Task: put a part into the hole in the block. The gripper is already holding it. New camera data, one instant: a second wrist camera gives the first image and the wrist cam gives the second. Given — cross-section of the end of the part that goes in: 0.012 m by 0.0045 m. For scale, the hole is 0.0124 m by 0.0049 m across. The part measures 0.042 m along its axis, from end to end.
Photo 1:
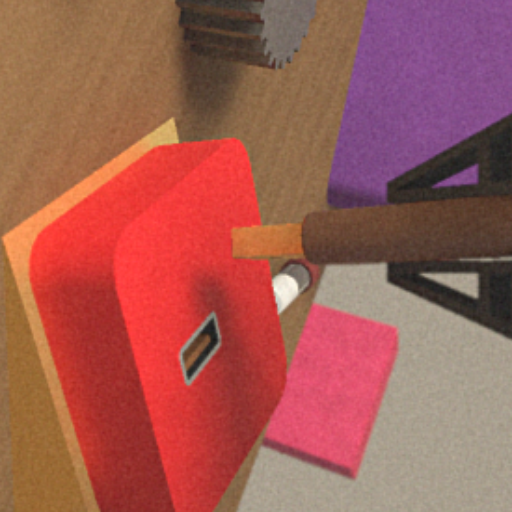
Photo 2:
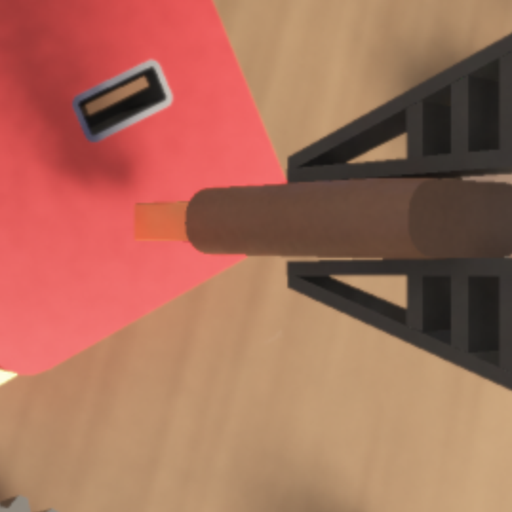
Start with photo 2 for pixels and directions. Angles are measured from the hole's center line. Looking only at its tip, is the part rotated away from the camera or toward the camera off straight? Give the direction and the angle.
Toward the camera, 5°

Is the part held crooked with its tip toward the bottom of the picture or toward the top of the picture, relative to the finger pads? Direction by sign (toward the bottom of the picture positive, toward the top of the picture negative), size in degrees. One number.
-2

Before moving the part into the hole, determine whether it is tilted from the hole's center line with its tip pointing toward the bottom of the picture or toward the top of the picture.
Up

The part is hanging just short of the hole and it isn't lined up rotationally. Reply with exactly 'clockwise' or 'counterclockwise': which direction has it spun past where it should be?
clockwise

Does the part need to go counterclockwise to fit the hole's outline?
Yes

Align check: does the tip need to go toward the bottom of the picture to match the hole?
No

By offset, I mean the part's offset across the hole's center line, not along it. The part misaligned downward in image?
Yes

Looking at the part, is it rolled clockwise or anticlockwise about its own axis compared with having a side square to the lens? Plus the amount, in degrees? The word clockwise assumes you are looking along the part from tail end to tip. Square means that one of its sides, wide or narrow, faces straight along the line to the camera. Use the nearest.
Clockwise, 2 degrees
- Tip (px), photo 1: (251, 244)
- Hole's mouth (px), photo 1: (200, 347)
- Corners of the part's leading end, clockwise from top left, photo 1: (230, 228), (269, 231), (270, 259), (231, 258)
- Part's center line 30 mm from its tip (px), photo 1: (453, 231)
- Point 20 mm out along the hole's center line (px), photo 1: (322, 353)
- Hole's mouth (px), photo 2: (122, 100)
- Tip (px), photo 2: (173, 222)
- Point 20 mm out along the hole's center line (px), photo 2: (210, 74)
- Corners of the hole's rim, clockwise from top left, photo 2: (76, 102), (153, 65), (167, 99), (91, 137)
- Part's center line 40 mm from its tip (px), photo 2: (449, 219)
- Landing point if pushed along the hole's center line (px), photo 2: (134, 226)
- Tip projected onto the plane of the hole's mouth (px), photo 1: (195, 245)
